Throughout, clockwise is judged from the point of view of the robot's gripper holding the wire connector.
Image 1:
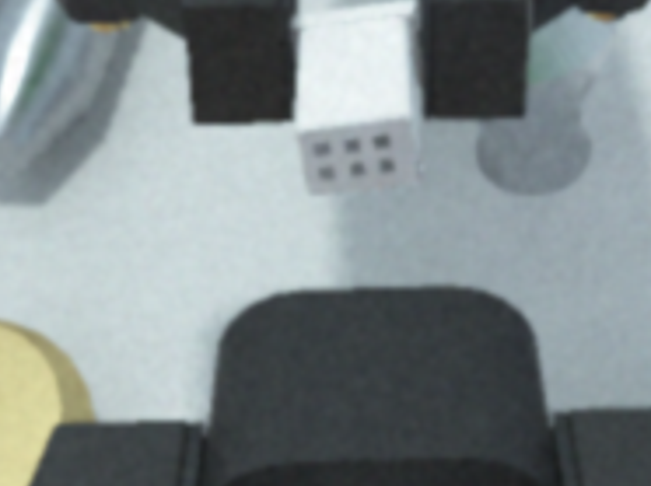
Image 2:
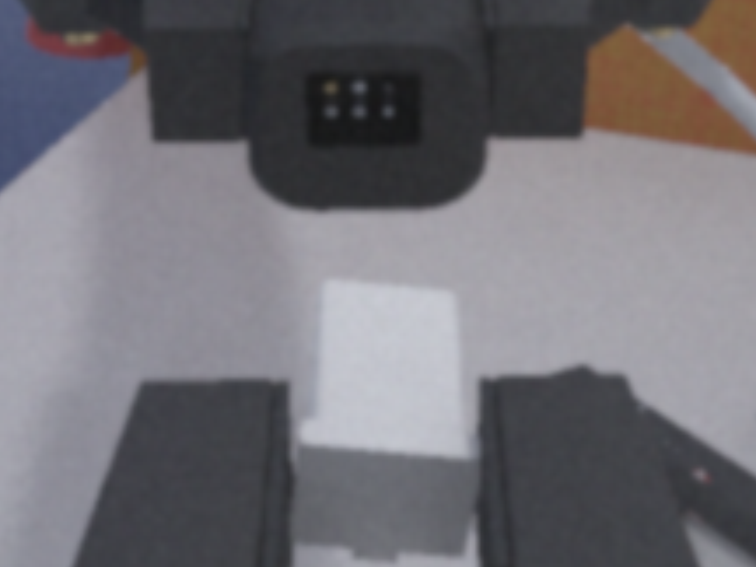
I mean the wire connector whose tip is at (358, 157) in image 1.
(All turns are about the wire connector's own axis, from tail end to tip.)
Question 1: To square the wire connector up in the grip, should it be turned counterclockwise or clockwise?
counterclockwise
